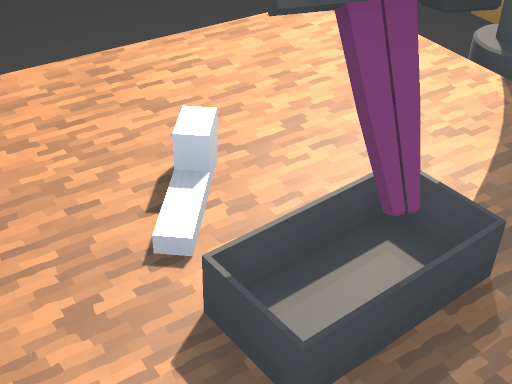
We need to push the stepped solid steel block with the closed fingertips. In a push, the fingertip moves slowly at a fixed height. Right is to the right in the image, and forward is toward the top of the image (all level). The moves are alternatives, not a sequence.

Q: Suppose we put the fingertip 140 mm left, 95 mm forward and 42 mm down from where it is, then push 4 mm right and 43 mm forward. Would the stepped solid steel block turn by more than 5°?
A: No.

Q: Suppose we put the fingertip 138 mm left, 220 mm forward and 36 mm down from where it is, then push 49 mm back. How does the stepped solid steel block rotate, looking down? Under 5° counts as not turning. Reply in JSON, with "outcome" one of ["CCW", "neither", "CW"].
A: {"outcome": "neither"}

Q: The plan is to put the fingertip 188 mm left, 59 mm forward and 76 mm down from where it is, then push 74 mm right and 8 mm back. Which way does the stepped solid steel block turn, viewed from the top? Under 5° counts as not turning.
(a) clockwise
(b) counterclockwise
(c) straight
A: b

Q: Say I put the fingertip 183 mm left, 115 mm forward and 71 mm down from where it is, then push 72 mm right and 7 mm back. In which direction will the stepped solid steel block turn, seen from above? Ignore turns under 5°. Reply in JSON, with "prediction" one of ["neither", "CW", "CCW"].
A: {"prediction": "CCW"}

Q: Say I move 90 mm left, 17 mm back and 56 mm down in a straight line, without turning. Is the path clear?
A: No.

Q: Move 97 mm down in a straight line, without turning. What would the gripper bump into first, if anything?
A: The tray
